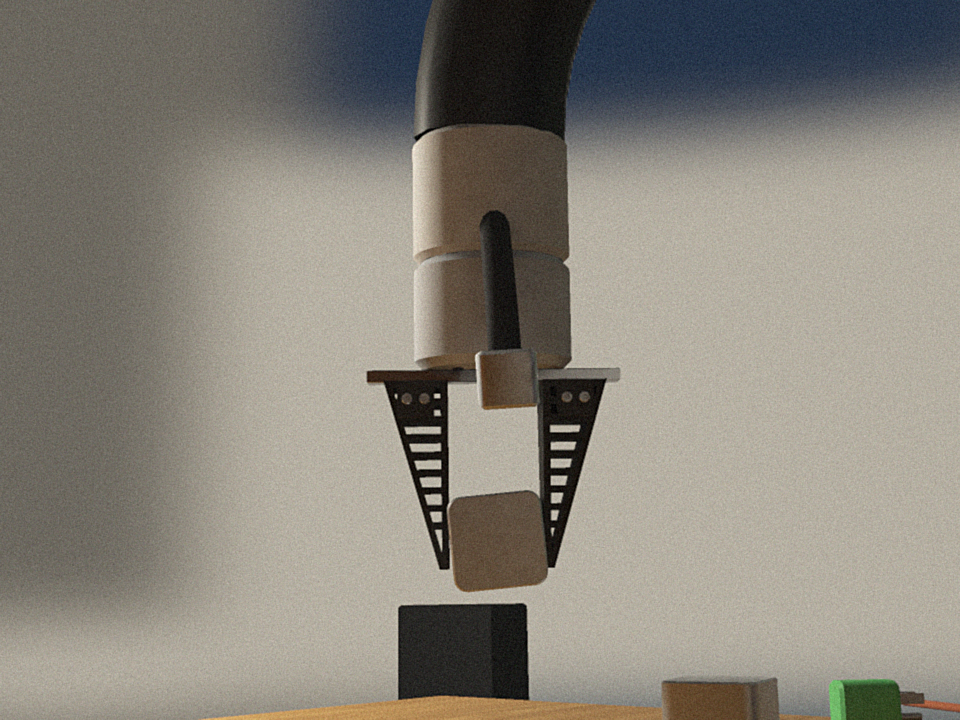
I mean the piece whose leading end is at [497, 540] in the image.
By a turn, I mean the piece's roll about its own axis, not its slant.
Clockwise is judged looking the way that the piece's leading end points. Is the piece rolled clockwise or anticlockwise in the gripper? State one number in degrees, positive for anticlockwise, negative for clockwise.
-5
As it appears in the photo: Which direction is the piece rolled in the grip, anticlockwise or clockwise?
Anticlockwise
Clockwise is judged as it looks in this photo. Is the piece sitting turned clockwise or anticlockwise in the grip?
Anticlockwise
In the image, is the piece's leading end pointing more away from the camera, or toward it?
Toward
